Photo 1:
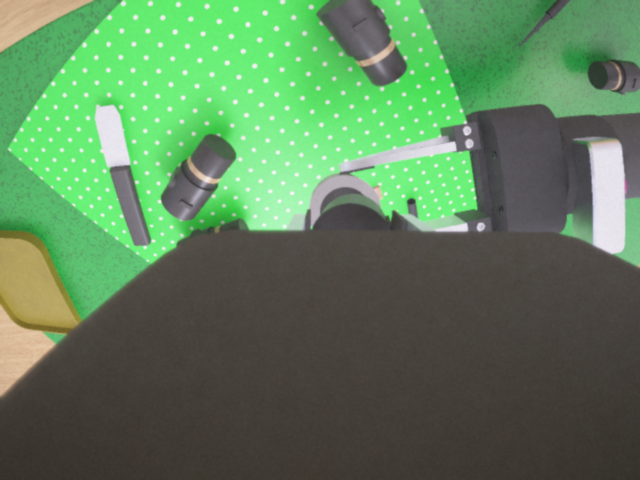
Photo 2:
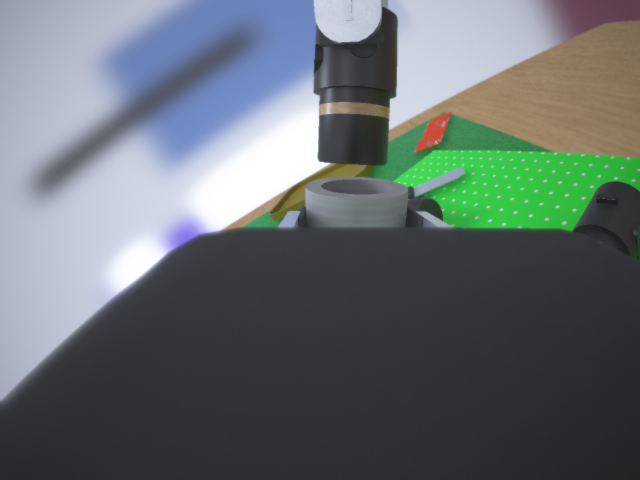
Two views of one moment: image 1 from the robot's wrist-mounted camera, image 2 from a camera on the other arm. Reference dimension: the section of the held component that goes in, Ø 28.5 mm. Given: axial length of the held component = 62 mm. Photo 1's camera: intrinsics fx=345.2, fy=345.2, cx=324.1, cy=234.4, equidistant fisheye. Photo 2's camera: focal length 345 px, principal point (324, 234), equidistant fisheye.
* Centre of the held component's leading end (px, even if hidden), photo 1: (354, 218)
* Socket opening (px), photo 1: (345, 212)
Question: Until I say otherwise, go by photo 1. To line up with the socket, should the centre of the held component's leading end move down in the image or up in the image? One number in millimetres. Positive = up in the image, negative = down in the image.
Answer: 1.7
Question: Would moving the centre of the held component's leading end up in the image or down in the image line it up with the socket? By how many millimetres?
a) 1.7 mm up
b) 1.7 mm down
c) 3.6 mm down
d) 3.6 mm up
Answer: a
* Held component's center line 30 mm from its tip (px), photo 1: (353, 229)
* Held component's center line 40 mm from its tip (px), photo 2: (355, 67)
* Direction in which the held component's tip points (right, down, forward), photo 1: [0.11, -0.22, 0.97]
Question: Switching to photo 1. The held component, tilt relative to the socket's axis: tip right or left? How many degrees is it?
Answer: Right, 7°
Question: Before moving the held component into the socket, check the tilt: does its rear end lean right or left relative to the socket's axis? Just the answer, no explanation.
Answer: Left
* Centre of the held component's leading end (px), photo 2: (352, 163)
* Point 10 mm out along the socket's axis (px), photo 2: (357, 162)
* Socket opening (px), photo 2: (356, 186)
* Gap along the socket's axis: 10.3 mm
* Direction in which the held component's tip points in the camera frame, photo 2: [-0.04, 0.97, 0.23]
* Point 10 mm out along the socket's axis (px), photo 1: (346, 215)
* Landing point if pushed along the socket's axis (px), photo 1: (352, 215)
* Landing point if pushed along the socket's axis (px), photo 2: (351, 188)
